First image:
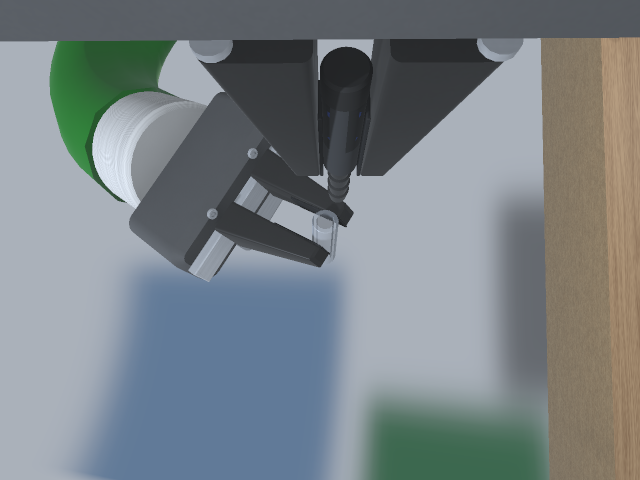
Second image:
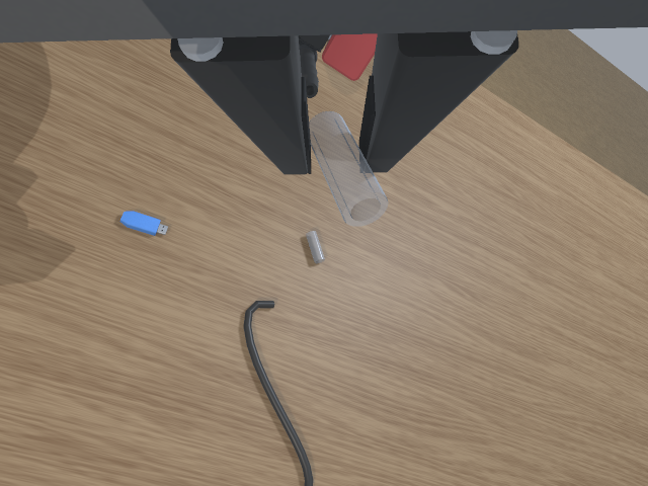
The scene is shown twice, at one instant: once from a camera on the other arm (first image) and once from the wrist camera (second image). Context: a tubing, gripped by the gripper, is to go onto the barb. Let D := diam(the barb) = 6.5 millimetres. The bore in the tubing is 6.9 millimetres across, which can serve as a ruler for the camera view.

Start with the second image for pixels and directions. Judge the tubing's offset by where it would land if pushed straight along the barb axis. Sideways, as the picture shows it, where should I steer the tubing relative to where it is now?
Further left

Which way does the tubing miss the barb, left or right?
right

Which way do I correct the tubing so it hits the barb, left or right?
left

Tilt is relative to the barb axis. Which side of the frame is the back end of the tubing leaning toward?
Right

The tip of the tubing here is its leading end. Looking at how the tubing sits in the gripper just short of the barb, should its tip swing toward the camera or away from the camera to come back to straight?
Its tip should swing 7° away from the camera.

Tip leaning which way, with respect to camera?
Toward the camera.

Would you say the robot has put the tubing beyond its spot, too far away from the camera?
No

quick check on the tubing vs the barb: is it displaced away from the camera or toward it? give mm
toward the camera, 3.1 mm
